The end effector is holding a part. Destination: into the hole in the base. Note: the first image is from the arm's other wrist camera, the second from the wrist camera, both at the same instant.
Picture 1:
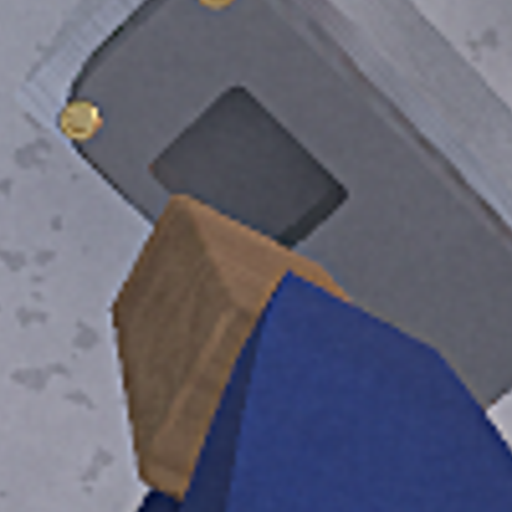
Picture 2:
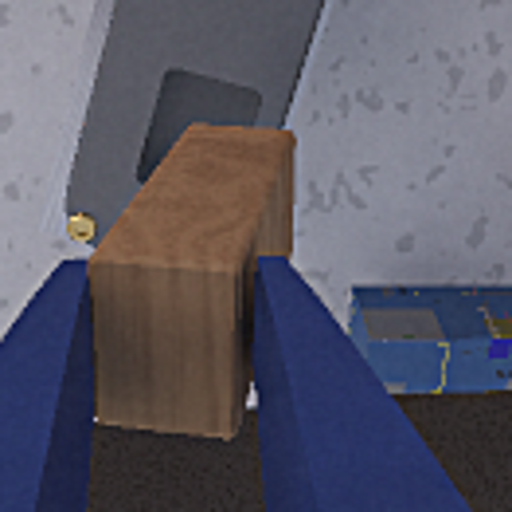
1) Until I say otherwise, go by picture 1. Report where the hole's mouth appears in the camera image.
(248, 181)
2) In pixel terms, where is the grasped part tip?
(218, 291)
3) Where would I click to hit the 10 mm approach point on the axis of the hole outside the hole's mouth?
(246, 202)
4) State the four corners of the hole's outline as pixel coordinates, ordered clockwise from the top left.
(143, 168), (238, 79), (353, 195), (258, 278)
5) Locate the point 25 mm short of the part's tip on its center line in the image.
(240, 336)
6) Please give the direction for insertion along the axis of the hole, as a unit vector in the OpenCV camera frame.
[0.02, -0.42, 0.91]
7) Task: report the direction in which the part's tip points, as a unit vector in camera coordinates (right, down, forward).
[-0.14, -0.25, 0.96]
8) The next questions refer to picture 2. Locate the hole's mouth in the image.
(198, 137)
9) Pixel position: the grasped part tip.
(240, 192)
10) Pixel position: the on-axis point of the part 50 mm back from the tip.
(188, 298)
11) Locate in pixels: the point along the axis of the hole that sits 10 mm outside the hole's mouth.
(200, 153)
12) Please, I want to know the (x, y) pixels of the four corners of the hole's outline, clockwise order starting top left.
(166, 65), (265, 92), (228, 206), (133, 181)
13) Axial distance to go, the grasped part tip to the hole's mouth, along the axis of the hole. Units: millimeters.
Hard to tell from this far: probably 22 to 46 mm. A closer look would settle it.
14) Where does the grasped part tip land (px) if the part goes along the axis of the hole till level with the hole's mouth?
(230, 137)
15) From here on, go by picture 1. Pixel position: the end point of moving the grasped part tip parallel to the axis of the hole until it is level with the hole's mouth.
(227, 215)
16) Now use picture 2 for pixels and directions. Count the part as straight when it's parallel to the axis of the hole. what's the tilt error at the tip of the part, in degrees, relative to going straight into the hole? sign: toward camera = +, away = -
-5°
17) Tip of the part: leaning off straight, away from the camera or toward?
Away
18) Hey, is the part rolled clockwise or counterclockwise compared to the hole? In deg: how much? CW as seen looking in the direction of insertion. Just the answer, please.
counterclockwise, 16°
